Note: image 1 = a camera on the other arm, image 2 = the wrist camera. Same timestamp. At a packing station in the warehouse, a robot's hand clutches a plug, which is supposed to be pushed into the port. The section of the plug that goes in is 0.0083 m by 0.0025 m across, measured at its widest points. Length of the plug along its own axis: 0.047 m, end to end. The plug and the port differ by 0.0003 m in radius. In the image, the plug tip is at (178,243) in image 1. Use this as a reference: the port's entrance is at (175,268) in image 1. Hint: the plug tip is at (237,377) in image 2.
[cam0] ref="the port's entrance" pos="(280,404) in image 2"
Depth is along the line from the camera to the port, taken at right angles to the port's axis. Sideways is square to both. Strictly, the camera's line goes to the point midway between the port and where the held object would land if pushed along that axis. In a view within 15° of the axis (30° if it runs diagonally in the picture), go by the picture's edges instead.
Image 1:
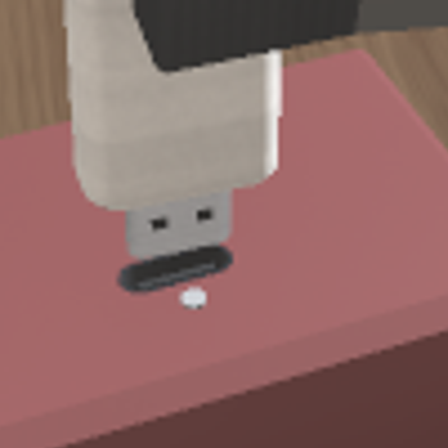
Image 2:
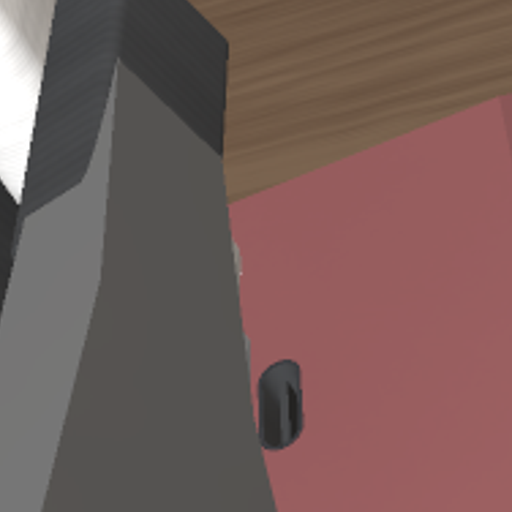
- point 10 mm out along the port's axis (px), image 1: (168,169)
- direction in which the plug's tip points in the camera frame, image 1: [-0.04, 0.76, 0.65]
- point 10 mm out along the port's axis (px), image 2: (225,321)
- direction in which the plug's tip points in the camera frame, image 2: [0.42, 0.76, 0.49]
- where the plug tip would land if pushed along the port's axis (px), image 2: (259,410)
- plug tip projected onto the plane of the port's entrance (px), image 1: (181,282)

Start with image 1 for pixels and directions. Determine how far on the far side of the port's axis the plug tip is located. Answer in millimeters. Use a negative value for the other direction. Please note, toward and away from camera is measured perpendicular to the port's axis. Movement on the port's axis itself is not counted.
-1.8

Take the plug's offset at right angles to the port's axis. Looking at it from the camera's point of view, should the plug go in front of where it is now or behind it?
behind

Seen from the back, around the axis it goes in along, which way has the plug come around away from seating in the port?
Clockwise

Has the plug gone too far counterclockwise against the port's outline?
No

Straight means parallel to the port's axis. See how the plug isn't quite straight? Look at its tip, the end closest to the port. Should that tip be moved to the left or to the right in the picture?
Right

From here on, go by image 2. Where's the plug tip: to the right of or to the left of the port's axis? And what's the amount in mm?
1.7 mm left

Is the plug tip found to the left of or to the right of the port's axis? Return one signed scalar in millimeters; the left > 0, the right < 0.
1.7
